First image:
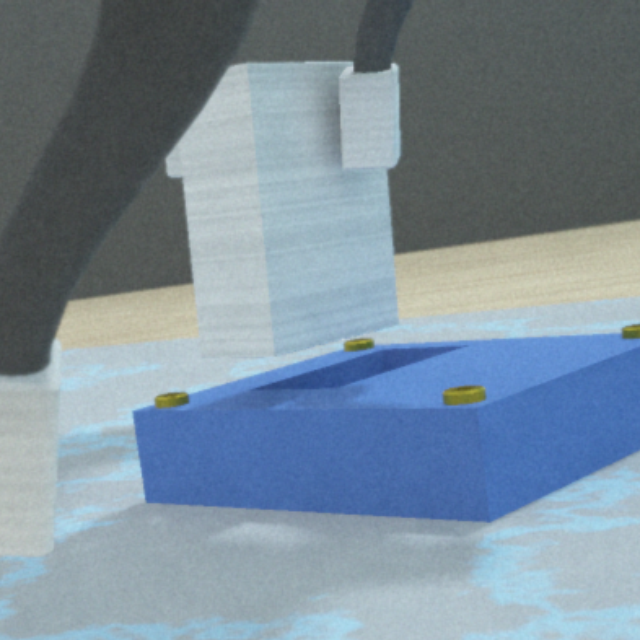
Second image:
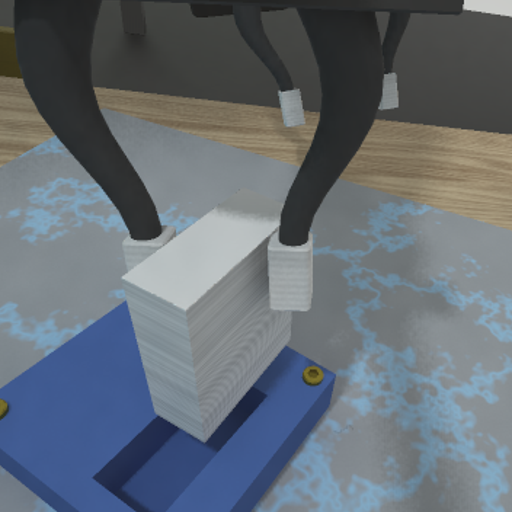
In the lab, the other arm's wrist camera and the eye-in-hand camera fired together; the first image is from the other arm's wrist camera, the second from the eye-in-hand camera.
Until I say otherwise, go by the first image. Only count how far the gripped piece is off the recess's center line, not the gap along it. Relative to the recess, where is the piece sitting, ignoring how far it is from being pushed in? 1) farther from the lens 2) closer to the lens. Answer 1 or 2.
2

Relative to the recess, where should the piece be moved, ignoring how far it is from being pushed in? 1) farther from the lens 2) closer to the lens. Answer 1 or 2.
1

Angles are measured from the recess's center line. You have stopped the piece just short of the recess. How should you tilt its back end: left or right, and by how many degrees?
Left, 2.1°

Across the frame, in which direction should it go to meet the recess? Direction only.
right

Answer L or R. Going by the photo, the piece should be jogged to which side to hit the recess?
R

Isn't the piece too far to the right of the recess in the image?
No
